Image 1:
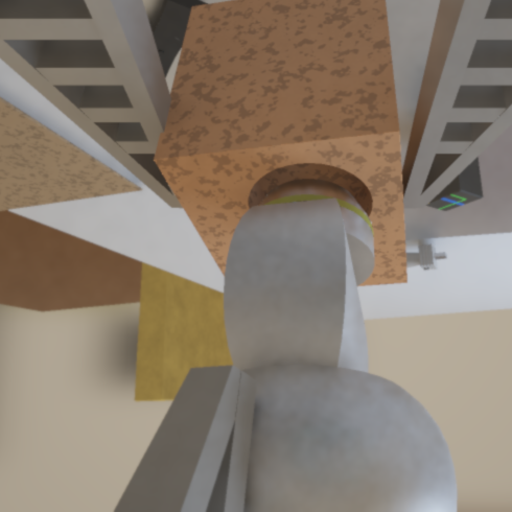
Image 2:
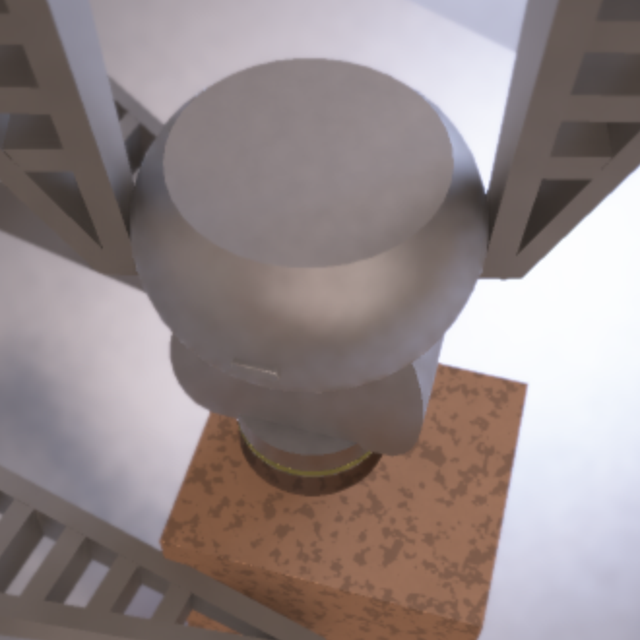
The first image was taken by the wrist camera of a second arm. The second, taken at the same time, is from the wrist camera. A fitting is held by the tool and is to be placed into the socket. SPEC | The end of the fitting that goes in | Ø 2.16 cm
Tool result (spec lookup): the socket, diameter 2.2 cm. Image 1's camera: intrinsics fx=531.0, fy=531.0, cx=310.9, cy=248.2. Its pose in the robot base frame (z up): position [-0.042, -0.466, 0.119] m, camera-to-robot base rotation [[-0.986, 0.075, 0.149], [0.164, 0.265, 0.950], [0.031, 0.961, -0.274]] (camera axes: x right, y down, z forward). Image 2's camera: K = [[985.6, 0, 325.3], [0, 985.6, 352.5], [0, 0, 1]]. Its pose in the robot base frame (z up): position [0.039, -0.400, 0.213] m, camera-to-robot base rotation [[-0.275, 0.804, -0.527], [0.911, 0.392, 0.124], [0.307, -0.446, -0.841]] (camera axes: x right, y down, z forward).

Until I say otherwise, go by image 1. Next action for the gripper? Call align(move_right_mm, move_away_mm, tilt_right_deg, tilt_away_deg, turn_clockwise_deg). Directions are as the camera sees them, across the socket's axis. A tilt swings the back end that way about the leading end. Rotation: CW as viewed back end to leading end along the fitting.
align(0.1, -0.1, 0, 0, 0)
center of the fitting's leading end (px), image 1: (309, 210)
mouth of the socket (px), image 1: (310, 206)
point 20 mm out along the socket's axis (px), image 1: (308, 306)
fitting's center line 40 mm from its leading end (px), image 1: (304, 446)
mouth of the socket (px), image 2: (313, 427)
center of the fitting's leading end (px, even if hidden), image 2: (313, 425)
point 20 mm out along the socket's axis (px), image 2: (311, 352)
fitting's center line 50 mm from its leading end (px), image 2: (309, 187)
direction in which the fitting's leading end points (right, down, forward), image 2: [0.00, 0.55, 0.83]
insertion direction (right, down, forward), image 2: [0.00, 0.55, 0.83]
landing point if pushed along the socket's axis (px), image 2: (313, 428)
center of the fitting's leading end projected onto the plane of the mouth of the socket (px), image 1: (309, 206)
